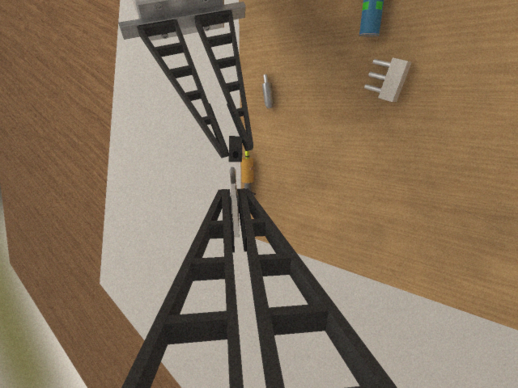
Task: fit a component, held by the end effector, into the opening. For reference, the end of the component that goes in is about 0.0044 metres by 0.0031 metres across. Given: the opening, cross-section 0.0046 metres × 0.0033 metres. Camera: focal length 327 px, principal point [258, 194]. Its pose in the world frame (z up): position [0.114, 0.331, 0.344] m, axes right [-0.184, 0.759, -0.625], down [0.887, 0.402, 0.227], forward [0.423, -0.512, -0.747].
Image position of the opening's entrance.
[235, 154]
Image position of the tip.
[232, 170]
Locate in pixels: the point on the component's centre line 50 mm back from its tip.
[235, 219]
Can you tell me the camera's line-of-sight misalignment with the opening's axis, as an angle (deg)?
19°
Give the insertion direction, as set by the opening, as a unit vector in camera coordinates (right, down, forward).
[-0.08, -0.44, 0.89]
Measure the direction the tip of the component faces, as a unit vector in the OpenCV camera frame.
[-0.10, -0.44, 0.89]
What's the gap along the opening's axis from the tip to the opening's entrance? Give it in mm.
28.3 mm
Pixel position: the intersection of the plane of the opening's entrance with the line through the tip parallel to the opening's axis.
[231, 152]
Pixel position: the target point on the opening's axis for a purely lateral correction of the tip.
[236, 173]
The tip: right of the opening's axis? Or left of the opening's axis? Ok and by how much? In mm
Left, 2.1 mm
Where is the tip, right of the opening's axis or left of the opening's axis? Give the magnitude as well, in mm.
Left, 2.1 mm
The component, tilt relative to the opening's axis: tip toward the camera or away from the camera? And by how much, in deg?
0°
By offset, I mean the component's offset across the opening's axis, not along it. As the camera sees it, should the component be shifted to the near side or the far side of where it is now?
the far side
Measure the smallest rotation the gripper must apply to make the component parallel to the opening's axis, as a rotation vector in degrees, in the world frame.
[1, 0, 0]
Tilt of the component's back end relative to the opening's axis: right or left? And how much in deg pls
Right, 1°
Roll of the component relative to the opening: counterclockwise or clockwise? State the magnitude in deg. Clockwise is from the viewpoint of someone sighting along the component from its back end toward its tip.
Hard to tell from this view: probably between 17° clockwise and 17° counterclockwise. I'd look again from closer, or from another side.
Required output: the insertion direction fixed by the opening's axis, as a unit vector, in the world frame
[0.00, -0.69, -0.72]
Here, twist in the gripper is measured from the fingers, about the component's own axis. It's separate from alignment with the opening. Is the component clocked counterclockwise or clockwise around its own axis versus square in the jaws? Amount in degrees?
Hard to tell from this view: probably between 5° clockwise and 29° counterclockwise. I'd look again from closer, or from another side.
